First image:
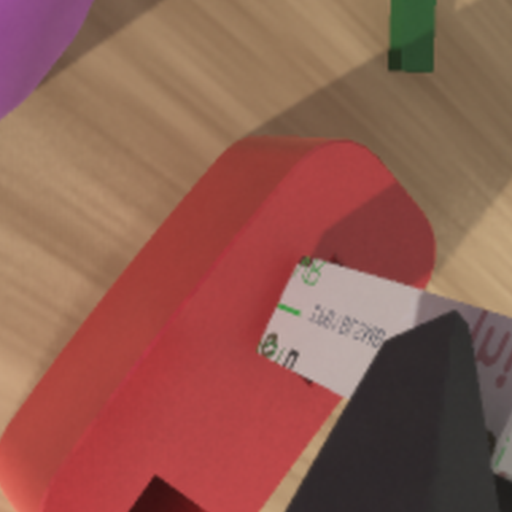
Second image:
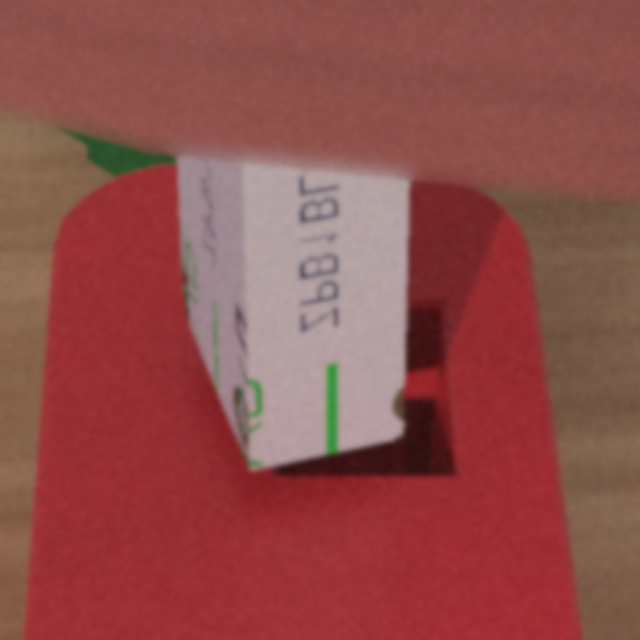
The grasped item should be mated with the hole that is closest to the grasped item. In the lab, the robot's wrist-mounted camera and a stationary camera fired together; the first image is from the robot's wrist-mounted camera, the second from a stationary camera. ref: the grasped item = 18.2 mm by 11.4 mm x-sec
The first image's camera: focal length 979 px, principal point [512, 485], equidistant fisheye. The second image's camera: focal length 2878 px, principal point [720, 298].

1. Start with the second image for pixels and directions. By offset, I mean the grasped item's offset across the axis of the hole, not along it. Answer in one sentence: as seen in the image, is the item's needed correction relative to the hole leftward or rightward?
Its needed correction is rightward.

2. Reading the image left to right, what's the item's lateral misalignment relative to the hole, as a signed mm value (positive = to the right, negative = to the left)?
-5.4 mm

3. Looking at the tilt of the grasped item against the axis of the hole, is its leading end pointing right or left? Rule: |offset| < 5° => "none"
none

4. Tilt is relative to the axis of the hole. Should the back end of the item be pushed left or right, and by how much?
Right, 2°

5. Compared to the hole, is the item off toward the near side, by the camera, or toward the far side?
Toward the near side, 2.8 mm.

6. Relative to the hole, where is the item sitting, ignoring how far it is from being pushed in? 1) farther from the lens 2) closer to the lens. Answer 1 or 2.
2

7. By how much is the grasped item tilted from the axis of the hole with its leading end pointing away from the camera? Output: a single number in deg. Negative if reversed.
2

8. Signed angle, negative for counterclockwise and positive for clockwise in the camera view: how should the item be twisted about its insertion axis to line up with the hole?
15°

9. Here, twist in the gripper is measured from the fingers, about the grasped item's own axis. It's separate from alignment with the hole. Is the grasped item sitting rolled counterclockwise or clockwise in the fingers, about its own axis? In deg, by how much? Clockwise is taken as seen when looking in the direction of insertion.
counterclockwise, 15°
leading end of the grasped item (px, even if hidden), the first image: [302, 315]
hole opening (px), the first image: [323, 320]
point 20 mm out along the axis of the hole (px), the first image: [386, 342]
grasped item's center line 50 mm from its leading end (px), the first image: [474, 384]
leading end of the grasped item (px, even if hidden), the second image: [291, 378]
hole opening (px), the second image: [363, 384]
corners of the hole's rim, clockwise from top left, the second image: [275, 301], [441, 303], [457, 471], [279, 471]
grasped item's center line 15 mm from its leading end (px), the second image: [289, 222]
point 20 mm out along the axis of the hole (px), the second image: [375, 170]
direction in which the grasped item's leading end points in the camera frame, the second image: [-0.09, 0.76, 0.65]
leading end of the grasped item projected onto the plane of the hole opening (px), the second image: [290, 405]
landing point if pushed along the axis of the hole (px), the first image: [295, 312]
